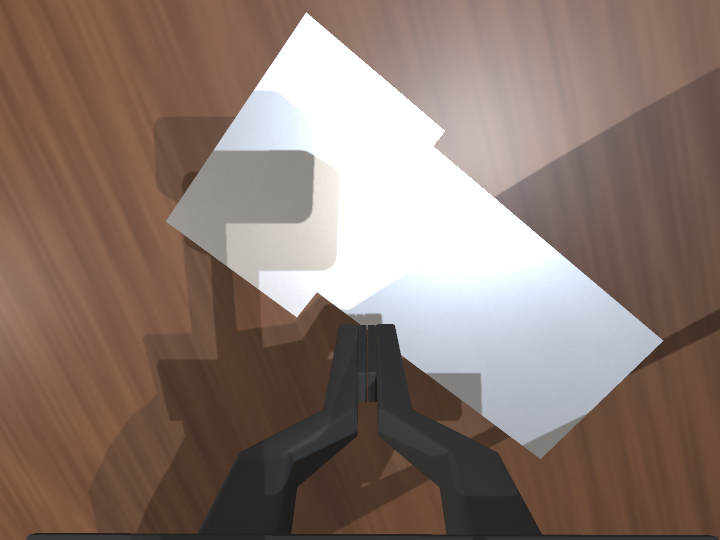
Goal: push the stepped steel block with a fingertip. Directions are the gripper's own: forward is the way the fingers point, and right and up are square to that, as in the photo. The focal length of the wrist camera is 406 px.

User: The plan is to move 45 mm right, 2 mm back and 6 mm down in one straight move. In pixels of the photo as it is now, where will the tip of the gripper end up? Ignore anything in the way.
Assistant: [529, 357]

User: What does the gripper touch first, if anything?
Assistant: Nothing

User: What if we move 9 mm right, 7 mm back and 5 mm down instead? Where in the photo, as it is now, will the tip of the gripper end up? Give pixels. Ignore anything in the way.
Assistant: [399, 368]

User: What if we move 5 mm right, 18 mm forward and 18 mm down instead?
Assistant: [383, 342]
